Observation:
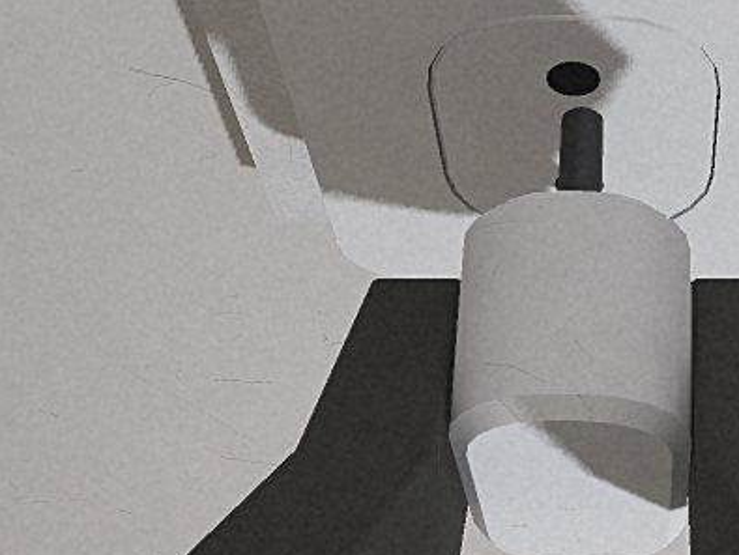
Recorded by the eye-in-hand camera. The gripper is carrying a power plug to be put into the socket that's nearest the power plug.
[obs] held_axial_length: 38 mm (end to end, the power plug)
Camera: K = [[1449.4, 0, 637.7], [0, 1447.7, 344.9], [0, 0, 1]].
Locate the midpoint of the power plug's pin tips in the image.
(585, 168)
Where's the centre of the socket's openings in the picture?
(576, 134)
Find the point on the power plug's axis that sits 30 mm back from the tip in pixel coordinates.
(577, 420)
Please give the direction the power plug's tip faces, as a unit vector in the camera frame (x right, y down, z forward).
[0.01, -0.89, 0.45]
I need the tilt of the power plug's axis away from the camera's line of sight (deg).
56 degrees
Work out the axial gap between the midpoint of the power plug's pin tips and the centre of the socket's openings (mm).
4.9 mm
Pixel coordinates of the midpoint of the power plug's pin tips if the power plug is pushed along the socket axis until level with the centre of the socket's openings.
(586, 132)
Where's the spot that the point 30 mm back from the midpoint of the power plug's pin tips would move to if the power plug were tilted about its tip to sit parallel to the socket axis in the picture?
(580, 415)
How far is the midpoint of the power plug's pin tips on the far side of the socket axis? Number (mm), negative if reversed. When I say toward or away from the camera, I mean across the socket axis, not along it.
-0.4
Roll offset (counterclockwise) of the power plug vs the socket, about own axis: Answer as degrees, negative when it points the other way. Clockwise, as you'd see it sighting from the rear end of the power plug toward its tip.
0
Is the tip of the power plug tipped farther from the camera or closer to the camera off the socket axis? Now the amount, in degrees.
closer, 2 degrees
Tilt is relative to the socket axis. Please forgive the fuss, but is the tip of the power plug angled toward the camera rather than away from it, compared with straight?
Yes
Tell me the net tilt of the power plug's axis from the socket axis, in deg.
2 degrees
